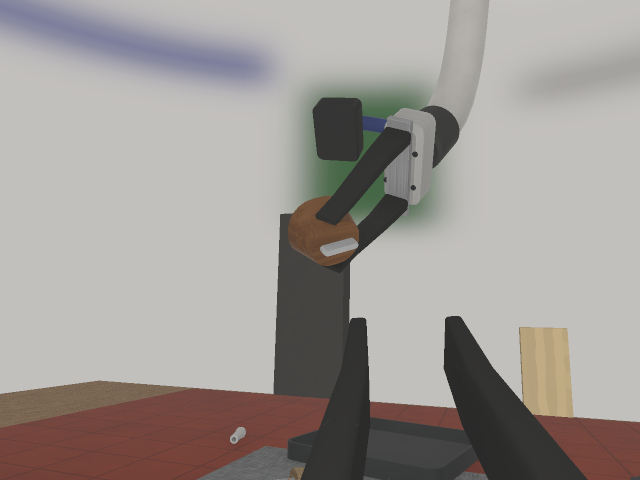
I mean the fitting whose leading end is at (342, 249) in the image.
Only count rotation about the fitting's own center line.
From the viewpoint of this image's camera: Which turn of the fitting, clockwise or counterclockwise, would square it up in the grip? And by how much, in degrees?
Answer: counterclockwise, 10°

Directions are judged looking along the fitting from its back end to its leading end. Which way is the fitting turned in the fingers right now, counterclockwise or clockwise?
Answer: counterclockwise

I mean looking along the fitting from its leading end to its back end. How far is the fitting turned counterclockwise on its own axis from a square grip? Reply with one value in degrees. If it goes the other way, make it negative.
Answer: -10
